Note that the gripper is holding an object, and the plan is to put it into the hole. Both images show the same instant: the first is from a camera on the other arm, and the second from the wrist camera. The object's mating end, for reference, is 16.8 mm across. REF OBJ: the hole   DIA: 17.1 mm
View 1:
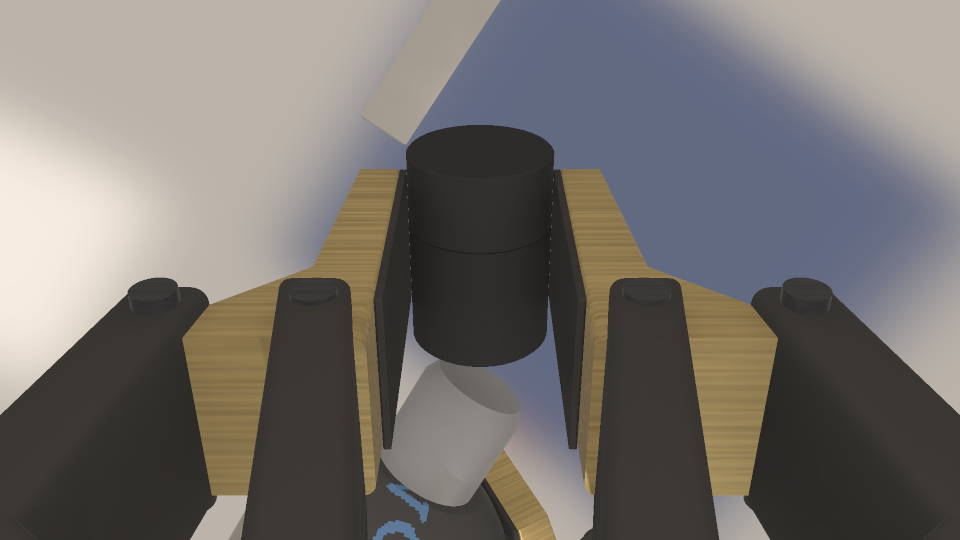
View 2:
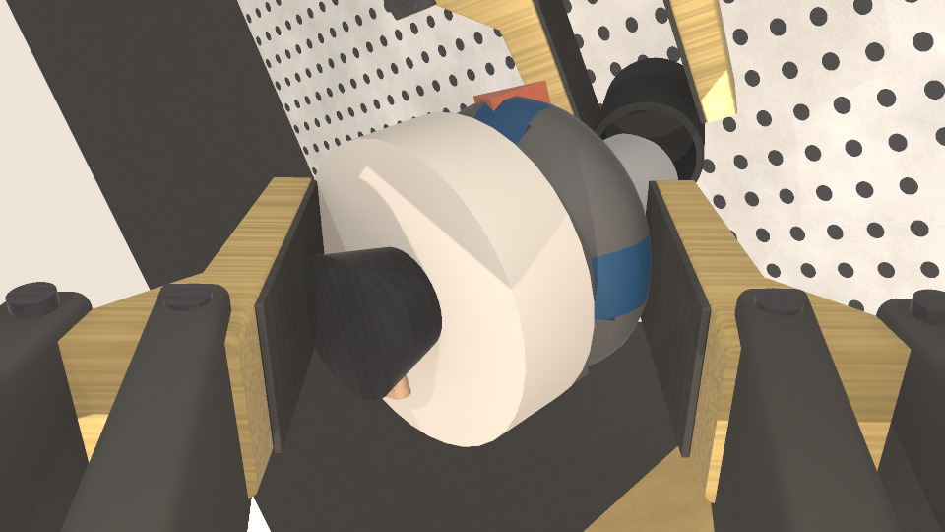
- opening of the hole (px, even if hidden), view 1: (480, 330)
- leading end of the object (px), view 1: (480, 384)
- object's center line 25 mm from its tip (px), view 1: (400, 508)
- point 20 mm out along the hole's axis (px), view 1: (480, 437)
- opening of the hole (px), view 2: (645, 158)
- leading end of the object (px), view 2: (641, 179)
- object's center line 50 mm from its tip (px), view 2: (405, 298)
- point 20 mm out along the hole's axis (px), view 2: (637, 206)
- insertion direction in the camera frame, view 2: [0.23, -0.47, 0.85]
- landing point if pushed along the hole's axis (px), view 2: (645, 158)
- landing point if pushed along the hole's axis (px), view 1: (480, 330)

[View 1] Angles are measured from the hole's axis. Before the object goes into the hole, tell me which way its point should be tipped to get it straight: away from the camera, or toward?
Toward

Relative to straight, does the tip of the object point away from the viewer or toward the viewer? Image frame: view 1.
away

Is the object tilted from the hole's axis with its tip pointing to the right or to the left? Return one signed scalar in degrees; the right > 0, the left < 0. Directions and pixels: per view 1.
31

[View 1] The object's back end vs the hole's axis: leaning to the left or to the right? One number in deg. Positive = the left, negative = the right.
31

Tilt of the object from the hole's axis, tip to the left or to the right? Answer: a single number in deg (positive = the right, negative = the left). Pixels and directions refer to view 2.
32

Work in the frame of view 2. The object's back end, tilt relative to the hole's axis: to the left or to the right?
left
